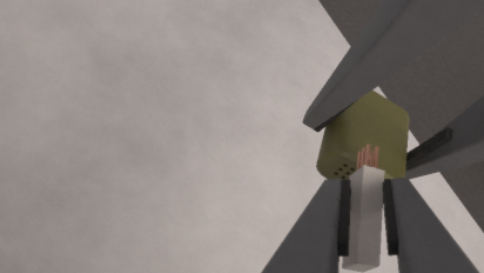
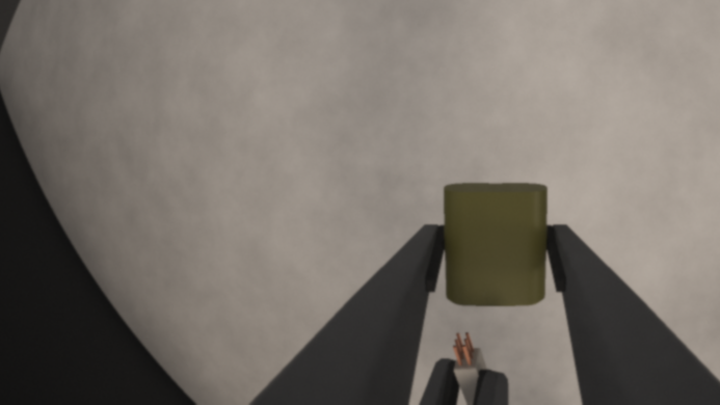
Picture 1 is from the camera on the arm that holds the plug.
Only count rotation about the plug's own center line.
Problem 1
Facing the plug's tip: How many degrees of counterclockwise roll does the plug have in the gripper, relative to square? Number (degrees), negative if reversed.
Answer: 27.6
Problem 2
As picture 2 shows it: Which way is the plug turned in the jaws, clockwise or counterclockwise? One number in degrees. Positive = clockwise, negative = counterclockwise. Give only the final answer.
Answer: -27.6
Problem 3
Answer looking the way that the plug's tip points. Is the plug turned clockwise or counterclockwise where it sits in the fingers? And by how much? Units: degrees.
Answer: clockwise, 27.6 degrees
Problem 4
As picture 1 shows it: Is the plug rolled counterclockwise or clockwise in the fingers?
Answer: clockwise
